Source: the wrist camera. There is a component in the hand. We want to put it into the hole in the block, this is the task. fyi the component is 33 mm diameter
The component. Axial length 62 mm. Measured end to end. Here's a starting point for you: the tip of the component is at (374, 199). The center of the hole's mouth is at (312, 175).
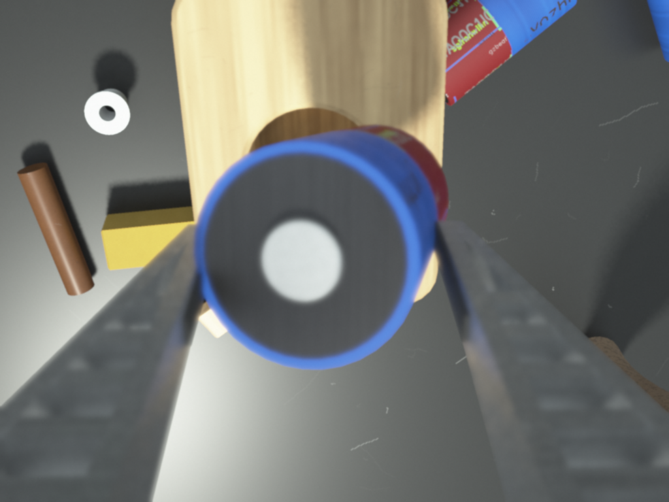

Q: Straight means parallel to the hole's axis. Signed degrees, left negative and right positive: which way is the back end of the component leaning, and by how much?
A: -13°
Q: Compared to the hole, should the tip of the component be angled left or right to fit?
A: Left.
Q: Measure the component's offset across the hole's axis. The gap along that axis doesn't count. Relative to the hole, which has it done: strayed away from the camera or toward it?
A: toward
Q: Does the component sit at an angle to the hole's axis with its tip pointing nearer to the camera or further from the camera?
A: further
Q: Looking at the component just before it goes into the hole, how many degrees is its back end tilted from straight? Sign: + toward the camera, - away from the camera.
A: +13°
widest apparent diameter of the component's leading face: 148 px
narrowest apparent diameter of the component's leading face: 144 px
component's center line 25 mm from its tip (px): (352, 217)
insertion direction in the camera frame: [-0.02, -0.42, 0.91]
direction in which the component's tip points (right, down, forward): [0.22, -0.21, 0.95]
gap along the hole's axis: 22.8 mm
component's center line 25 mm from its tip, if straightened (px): (382, 245)
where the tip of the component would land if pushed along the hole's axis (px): (368, 168)
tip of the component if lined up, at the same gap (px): (310, 207)
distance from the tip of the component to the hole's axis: 14.3 mm
